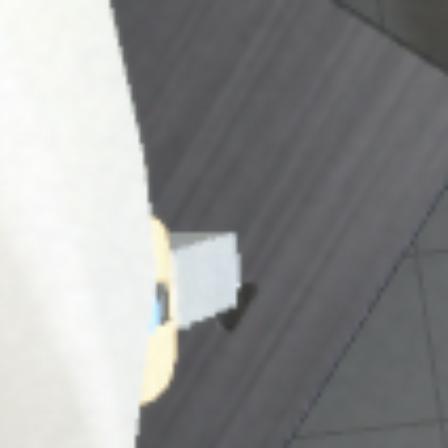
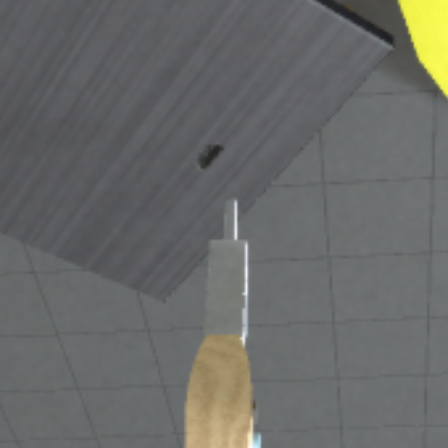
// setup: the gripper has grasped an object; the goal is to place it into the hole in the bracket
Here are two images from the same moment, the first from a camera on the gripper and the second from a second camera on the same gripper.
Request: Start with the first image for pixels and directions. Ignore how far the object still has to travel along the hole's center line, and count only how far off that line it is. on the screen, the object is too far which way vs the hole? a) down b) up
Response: b
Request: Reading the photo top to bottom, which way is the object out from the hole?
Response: Toward the top
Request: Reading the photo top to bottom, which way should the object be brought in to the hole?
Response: Toward the bottom
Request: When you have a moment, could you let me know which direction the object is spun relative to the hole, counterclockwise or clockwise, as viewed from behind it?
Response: Counterclockwise
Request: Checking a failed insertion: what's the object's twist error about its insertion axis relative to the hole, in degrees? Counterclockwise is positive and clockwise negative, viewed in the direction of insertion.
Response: 33°
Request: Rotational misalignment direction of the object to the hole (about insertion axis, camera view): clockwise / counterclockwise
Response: counterclockwise
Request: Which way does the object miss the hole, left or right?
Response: right
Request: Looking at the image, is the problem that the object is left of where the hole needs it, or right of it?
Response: It's right of it.
